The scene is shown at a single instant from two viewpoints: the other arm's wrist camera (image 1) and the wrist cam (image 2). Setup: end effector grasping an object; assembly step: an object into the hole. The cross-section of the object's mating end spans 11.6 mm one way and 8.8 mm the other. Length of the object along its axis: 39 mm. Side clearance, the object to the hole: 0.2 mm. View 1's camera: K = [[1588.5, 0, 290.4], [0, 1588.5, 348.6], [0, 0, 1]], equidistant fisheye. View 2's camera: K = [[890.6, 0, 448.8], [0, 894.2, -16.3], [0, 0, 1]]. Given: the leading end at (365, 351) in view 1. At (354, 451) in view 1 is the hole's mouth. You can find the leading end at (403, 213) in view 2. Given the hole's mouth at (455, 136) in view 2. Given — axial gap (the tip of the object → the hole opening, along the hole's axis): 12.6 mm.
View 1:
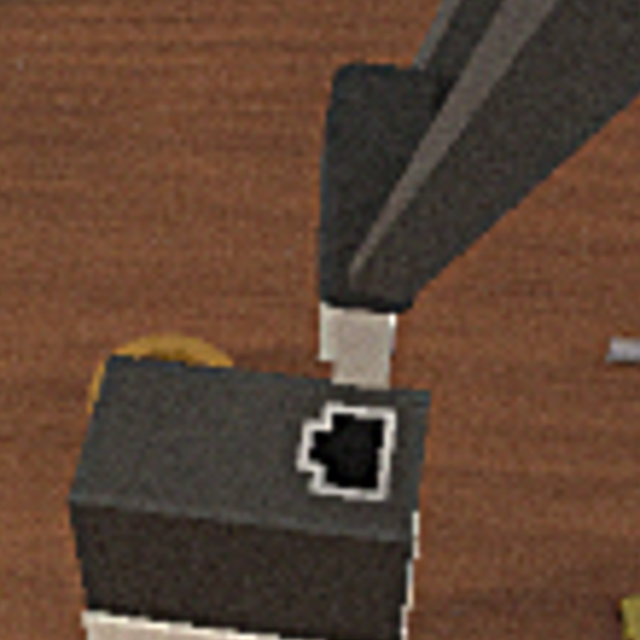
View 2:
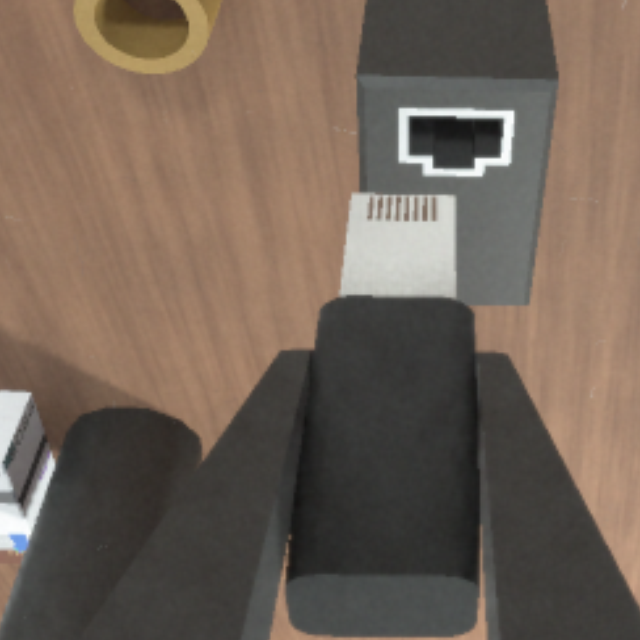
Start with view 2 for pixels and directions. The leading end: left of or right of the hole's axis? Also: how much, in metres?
left, 0.006 m
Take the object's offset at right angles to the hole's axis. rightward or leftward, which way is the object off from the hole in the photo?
leftward
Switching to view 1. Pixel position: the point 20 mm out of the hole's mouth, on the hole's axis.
(360, 348)
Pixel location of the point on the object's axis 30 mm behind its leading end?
(376, 172)
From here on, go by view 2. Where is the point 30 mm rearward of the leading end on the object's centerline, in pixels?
(389, 483)
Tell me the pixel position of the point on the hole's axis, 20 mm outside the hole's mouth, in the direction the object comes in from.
(456, 268)
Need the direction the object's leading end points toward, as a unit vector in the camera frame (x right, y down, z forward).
[0.00, -0.56, 0.83]
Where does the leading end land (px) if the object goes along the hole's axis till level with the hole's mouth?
(407, 135)
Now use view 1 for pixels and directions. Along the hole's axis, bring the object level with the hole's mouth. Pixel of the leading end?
(360, 414)
